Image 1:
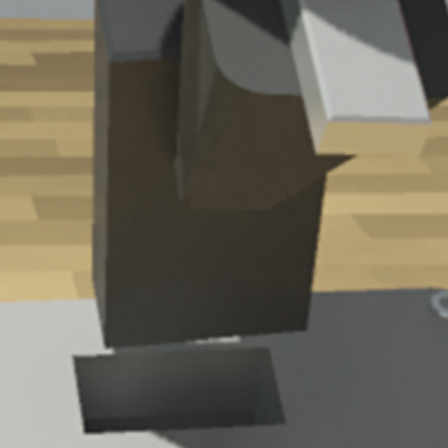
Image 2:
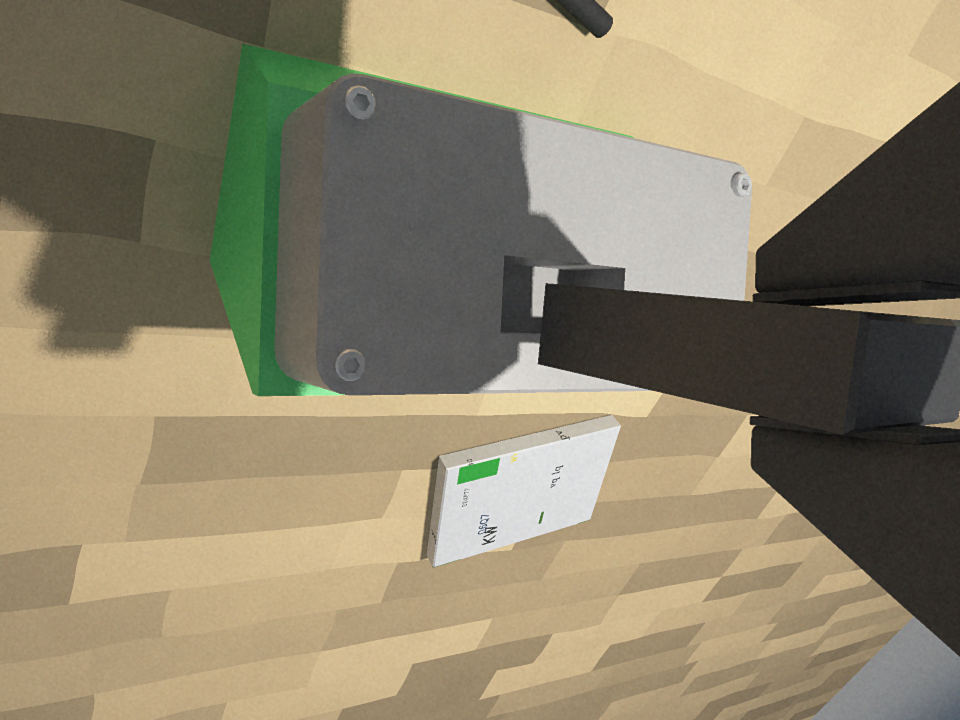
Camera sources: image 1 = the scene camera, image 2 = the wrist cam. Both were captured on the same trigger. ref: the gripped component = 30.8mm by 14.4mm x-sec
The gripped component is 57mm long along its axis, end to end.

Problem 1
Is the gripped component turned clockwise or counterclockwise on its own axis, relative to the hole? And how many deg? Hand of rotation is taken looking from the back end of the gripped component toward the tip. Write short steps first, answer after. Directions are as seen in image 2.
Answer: Across its tip, its midline runs from [596, 359] to [603, 292]
Matched to the hole, that would run from [596, 359] to [603, 292]
So it's rolled about 0°
So: 0°
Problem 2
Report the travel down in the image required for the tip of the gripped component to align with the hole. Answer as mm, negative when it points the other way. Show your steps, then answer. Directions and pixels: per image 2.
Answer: Tip at [600, 326], hole at [566, 299]
Gap along the axis ≈ 13.4 mm
Pushed straight in, it lands at [556, 323]
Its miss has a component of 25.0 px down in the image
Scale that way ≈ 4.85 px/mm
Offset = 25.0 / 4.85 = 5.2 mm
So: -5.2
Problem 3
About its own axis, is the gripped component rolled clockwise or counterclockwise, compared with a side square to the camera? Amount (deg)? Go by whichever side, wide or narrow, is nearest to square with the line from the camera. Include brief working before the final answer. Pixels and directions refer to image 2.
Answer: Across its tip, its midline runs from [596, 359] to [603, 292]
Square to the camera, that would run from [594, 359] to [605, 292]
So it's rolled about 4° counterclockwise
So: counterclockwise, 4°
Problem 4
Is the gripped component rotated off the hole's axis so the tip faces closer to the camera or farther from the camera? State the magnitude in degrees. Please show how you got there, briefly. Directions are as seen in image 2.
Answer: If it were straight, the gripped component would be seen about 41° from end-on
It's seen about 46° from end-on
Its back end leans 46 - 41 = 5° farther from the camera, so its tip points closer to the camera
So: closer, 5°
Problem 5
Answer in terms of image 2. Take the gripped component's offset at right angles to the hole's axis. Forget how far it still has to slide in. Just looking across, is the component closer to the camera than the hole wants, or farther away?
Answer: closer
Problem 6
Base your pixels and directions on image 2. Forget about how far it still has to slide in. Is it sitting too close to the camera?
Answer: Yes
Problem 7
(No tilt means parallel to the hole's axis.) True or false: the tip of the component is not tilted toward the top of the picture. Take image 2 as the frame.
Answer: False
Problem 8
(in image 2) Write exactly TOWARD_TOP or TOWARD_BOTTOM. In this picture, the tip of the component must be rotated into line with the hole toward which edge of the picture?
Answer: TOWARD_BOTTOM
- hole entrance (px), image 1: [178, 389]
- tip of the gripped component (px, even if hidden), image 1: [198, 309]
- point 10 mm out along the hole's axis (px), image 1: [187, 350]
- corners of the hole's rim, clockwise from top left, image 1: [71, 355], [269, 347], [286, 424], [83, 435]
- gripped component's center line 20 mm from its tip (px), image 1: [205, 215]
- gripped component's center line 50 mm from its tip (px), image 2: [865, 365]
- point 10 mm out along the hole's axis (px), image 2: [598, 299]
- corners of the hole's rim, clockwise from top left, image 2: [504, 255], [625, 268], [621, 338], [500, 333]
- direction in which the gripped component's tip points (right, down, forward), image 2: [-0.58, -0.14, 0.80]
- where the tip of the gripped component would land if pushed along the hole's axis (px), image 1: [187, 362]
